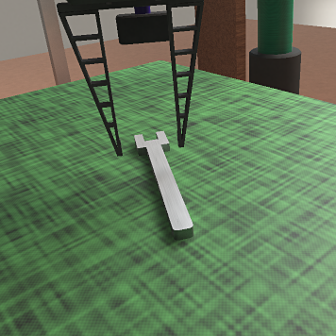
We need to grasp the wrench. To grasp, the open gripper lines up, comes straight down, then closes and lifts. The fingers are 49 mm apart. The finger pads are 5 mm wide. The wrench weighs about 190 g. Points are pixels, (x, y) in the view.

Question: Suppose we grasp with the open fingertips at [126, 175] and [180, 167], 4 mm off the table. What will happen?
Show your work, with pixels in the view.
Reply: Way in: clear.
The fingers overlap it by 4 mm from their tips.
Width at the pads: 14 mm
Once gripped, the pads press on it head-on.
Weight: about 190 g
Center of mass: [161, 170], 0 mm horizontally from the middle of where it's gripped
The pads can hold that.
Answer: It's held firmly, and lifts cleanly.
